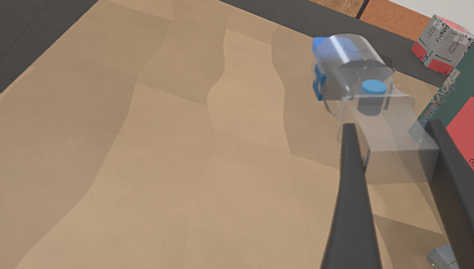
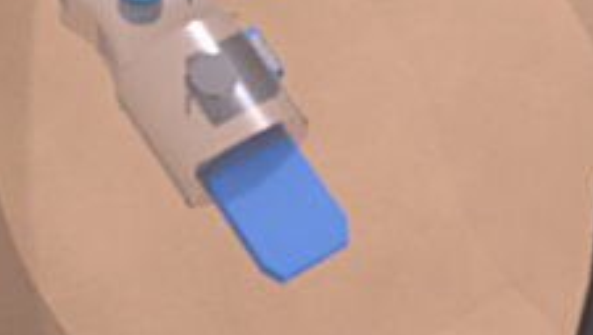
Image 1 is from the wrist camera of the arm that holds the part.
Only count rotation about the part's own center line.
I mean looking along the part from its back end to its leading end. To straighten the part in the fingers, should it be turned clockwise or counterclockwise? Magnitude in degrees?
counterclockwise, 7°
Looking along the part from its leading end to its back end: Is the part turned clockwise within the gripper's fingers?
no
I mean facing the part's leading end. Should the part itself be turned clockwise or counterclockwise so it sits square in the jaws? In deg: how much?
clockwise, 7°
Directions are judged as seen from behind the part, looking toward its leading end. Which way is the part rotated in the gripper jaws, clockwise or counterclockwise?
clockwise
